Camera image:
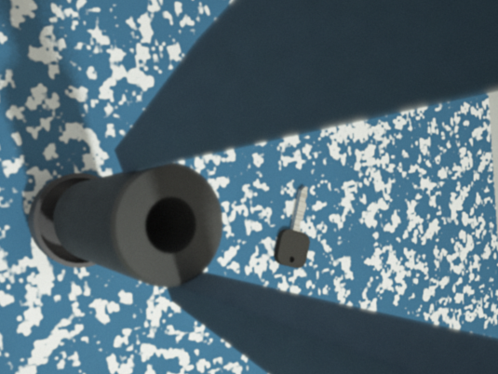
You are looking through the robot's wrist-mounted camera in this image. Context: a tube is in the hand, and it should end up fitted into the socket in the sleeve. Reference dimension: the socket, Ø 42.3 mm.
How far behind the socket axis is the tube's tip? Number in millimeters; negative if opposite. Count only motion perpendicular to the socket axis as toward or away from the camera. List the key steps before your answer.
Tip at [92, 220], socket at [80, 220]
Gap along the axis ≈ 11.4 mm
Pushed straight in, it lands at [85, 219]
Its miss has a component of 4.1 px away from the viewer
Scale that way ≈ 1.95 px/mm
Offset = 4.1 / 1.95 = 2.1 mm
=> +2.1

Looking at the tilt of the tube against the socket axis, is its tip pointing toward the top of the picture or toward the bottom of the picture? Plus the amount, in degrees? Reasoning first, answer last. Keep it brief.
Tip at [92, 220]
50 mm back along its center line: [135, 222]
If it were straight, that would be at [135, 222]
The difference has a component of 0.4 px toward the bottom of the picture
At about 2.83 px/mm, that's 0.4 / 2.83 = 0.1 mm
Its tail end leans asin(0.1 / 50) = 0° that way
=> 0°

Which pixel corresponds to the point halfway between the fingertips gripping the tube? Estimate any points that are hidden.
[154, 222]

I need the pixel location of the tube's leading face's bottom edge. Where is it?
[89, 259]

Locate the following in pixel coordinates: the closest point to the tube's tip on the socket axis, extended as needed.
[87, 221]
